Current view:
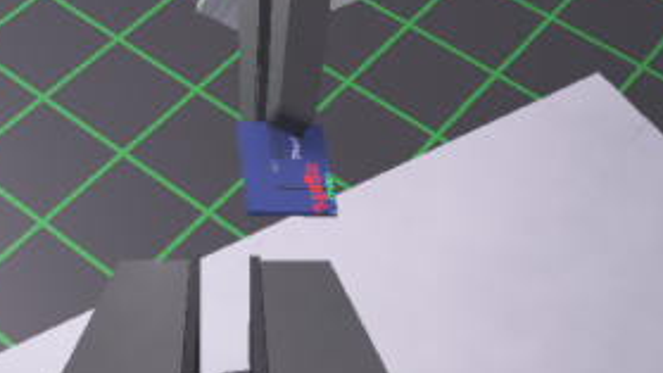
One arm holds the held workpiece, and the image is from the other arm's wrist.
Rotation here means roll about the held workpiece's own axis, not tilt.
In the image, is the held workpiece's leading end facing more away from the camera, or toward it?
toward

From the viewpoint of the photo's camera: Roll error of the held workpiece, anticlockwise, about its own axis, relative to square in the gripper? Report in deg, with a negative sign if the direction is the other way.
+21

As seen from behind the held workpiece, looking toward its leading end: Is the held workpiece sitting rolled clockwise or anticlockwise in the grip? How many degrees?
21 degrees clockwise
